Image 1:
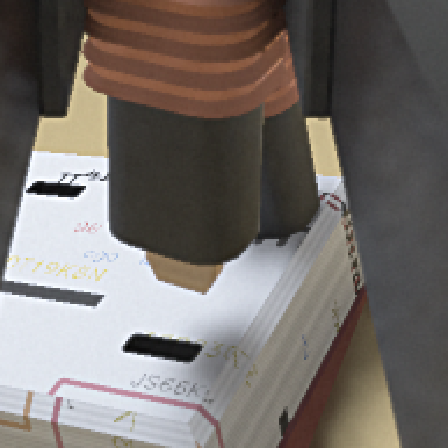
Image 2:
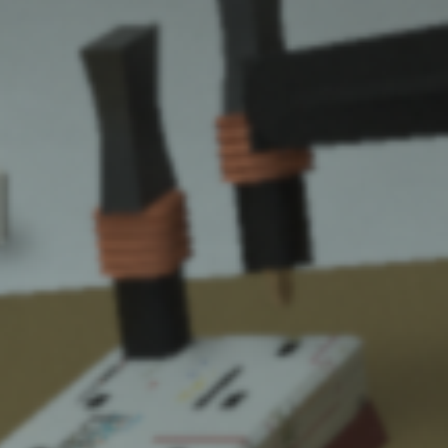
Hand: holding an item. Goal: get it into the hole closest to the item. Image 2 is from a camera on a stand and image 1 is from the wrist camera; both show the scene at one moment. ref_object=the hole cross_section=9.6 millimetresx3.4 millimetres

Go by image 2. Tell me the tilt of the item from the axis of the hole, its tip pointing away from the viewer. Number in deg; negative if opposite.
-11

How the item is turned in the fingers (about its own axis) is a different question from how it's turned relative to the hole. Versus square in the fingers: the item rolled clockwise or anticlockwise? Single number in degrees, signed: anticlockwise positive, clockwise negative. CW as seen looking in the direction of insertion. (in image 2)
-26

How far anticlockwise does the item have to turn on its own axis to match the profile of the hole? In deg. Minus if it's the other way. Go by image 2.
0

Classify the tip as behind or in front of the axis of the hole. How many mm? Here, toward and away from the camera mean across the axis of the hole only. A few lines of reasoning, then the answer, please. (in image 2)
Image 2: tip at (282, 304), hole at (289, 348)
Image 1: tip at (183, 282), hole at (161, 347)
Let g be the gap along the axis, d the offset away from image 2's camera, and s the offset to the right in image 2
s ≈ -0.3 mm
In image 2 it looks 8.8 mm out along the axis: 0.96 g + 0.28 d = 8.8
In image 1 it looks 4.0 mm across the axis (right is positive): 0.96 d - 0.28 s = 4.0
Solving: g = 8.0 mm, d = 4.1 mm
Answer: behind, 4.1 mm
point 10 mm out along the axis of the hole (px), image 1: (144, 272)
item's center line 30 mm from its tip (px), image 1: (185, 35)
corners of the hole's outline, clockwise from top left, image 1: (133, 332), (205, 344), (191, 364), (118, 351)
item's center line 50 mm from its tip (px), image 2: (255, 55)
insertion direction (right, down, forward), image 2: [0.15, 0.94, 0.32]
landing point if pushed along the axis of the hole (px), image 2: (287, 343)
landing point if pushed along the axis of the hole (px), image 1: (197, 342)

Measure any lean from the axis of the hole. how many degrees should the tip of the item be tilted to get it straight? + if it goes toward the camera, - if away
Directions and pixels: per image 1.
+3°

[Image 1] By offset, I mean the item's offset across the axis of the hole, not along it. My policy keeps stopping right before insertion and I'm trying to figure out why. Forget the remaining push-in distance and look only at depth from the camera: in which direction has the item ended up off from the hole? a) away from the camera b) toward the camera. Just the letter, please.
b
